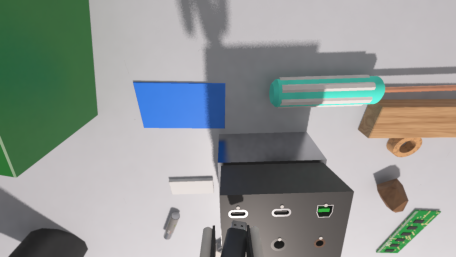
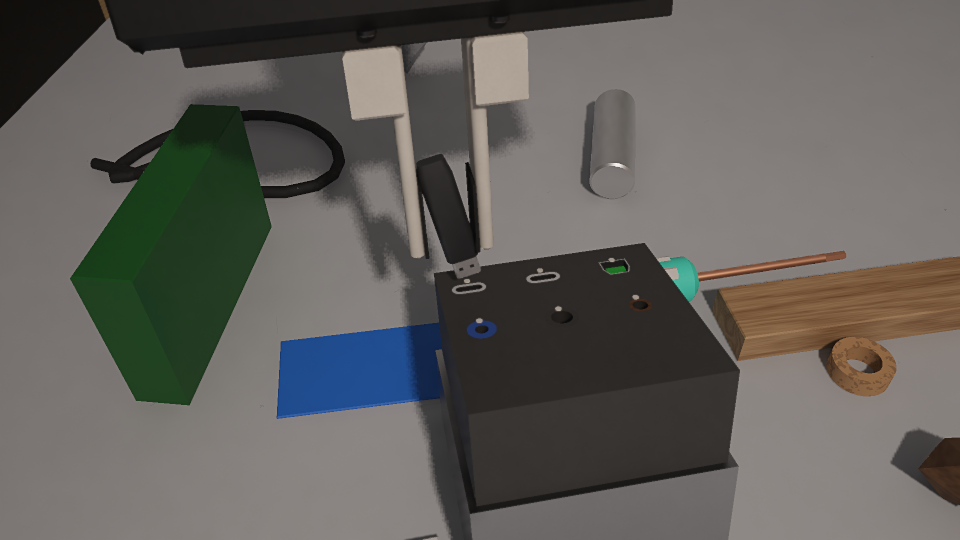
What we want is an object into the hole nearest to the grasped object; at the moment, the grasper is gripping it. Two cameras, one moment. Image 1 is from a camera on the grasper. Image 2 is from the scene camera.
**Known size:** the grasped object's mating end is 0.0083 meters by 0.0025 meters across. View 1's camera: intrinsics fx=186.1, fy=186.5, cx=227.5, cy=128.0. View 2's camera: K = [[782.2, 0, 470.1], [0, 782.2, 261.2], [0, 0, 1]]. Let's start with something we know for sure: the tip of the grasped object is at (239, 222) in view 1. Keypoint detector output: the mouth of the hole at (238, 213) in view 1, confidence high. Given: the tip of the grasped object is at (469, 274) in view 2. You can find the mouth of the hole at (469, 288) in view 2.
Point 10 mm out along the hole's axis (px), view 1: (239, 228)
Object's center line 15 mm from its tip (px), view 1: (234, 246)
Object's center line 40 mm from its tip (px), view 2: (431, 165)
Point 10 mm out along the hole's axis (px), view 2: (466, 262)
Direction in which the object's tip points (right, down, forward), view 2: [0.28, 0.82, 0.51]
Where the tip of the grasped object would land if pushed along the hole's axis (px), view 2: (470, 289)
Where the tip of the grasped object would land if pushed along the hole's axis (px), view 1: (238, 214)
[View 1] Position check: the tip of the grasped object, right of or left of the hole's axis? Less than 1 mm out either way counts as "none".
none
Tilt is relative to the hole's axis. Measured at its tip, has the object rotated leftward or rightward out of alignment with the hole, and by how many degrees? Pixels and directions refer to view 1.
Rightward, 12°
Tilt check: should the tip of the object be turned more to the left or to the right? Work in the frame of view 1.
left
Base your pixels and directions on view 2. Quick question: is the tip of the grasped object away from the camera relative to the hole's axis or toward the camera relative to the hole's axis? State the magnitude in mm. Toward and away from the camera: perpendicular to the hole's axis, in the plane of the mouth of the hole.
Toward, 0.6 mm
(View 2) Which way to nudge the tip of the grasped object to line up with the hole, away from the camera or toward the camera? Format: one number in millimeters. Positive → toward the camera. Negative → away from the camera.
-0.6
